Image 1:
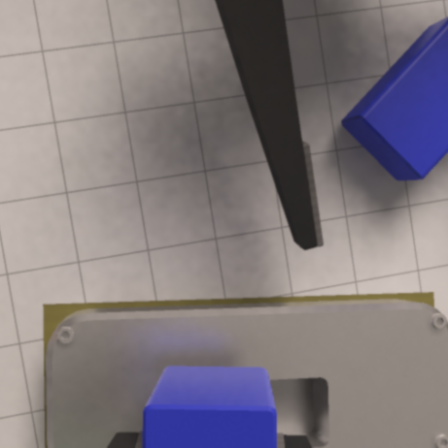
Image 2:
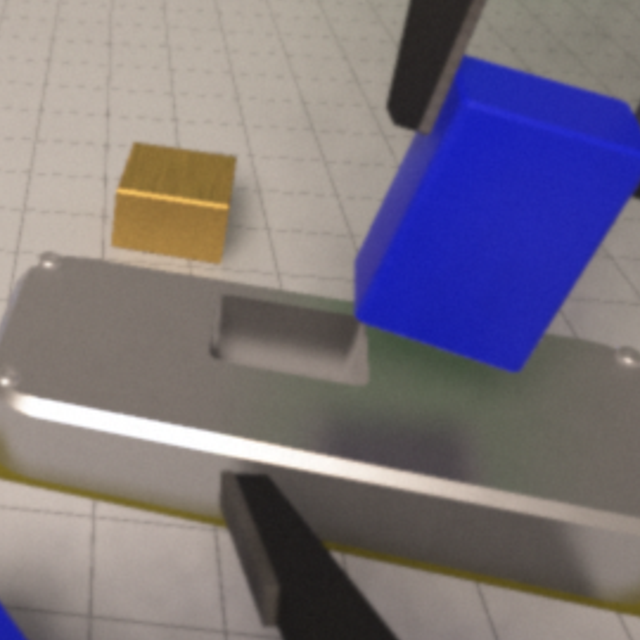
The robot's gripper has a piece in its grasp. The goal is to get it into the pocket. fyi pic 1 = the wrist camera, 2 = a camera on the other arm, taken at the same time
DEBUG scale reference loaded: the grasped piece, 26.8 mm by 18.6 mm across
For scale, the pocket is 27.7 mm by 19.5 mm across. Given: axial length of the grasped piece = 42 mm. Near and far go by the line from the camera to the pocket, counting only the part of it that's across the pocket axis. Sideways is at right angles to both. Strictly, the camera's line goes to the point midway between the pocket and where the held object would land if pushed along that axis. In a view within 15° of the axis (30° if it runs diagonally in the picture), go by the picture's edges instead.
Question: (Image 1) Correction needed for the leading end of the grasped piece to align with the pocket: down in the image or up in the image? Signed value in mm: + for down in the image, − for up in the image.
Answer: 7
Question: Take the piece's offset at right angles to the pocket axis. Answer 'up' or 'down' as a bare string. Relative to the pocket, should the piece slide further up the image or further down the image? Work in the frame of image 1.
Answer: down
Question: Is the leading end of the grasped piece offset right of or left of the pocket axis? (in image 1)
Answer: Left
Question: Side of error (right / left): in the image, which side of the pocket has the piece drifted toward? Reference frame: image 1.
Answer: Left
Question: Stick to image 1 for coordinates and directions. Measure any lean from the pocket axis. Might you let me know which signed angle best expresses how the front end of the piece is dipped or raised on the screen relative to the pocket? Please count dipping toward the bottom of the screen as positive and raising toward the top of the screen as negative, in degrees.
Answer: -2°
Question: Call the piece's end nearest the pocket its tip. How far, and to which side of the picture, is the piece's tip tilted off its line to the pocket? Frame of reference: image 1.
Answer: 10° to the right
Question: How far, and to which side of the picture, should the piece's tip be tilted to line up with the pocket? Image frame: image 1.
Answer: 10° to the left
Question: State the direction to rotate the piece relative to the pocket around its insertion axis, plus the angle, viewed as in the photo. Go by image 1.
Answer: counterclockwise, 2°
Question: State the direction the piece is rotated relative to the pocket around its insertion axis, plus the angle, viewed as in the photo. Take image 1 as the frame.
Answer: clockwise, 2°
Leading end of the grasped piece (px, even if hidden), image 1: (215, 402)
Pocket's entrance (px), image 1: (281, 414)
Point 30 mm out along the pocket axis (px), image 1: (311, 441)
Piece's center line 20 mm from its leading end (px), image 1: (212, 423)
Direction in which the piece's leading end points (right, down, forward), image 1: [0.03, 0.00, 1.00]
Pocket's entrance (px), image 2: (288, 337)
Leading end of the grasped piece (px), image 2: (432, 316)
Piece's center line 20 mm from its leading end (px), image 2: (484, 220)
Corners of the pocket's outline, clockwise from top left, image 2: (217, 292), (365, 317), (369, 387), (208, 358)
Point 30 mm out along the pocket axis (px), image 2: (316, 202)
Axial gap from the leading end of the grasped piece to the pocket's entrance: 16 mm
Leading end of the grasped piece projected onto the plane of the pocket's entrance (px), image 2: (411, 386)
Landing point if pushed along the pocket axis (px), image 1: (206, 390)
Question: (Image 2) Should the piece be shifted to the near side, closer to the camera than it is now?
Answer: No
